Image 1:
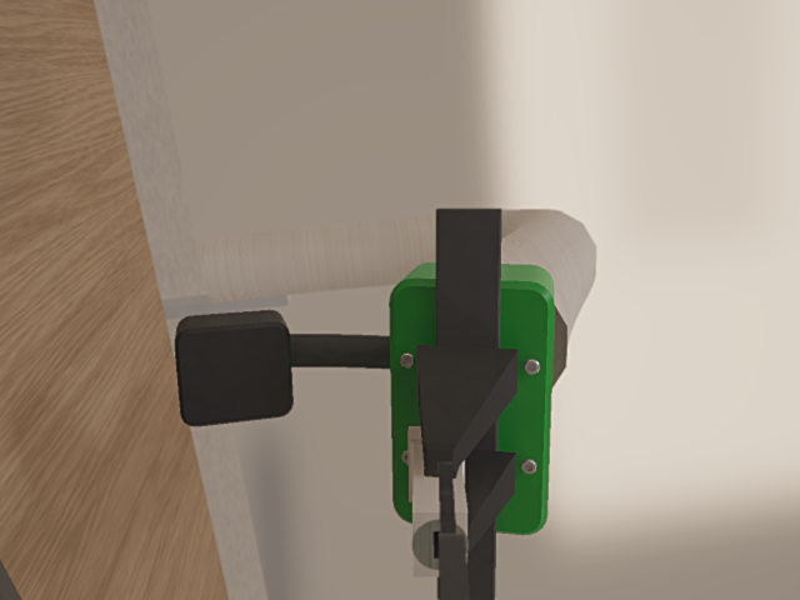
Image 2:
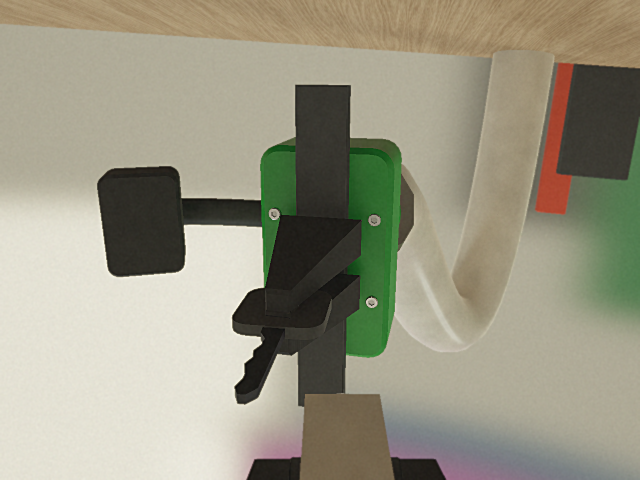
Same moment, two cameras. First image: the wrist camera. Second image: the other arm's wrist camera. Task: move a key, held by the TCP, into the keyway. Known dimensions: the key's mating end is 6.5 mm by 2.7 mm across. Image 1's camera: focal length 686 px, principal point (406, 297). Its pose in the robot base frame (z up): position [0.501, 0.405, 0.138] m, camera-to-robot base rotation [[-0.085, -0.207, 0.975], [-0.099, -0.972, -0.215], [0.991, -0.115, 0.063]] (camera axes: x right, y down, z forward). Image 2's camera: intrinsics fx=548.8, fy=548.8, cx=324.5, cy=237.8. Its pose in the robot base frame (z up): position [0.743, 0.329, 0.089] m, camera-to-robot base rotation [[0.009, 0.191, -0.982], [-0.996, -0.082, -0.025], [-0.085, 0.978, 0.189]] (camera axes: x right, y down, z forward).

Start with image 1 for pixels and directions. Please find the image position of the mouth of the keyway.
(440, 544)

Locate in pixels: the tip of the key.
(445, 466)

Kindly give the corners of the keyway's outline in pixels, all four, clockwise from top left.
(433, 531), (446, 530), (446, 558), (433, 558)

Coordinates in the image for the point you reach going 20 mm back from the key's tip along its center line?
(448, 532)

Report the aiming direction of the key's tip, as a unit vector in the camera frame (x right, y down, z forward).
[0.03, -0.35, 0.94]

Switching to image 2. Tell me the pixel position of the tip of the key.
(241, 399)

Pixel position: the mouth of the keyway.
(342, 418)

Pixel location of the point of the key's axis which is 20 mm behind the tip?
(262, 355)

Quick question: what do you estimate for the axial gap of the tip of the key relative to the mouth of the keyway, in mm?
8.3

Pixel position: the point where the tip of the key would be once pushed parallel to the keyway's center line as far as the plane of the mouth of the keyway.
(235, 421)

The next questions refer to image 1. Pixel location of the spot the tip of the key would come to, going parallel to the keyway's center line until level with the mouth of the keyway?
(443, 448)

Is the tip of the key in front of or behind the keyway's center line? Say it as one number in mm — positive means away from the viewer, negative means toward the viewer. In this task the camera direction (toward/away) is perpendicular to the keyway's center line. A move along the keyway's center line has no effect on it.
-22.8

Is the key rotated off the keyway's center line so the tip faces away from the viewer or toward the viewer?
toward

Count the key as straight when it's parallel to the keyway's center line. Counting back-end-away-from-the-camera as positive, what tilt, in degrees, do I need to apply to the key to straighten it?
-8 degrees

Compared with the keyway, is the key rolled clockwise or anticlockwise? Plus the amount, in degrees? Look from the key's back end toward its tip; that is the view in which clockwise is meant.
0°

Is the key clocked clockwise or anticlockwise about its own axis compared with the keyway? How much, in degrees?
0°

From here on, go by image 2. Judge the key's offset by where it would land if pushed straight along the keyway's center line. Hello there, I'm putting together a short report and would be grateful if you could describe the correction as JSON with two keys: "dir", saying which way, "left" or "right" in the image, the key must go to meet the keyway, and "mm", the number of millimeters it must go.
{"dir": "right", "mm": 22.6}

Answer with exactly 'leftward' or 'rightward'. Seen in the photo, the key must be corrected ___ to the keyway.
rightward

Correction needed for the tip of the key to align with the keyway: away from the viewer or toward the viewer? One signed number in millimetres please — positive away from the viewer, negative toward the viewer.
-3.2
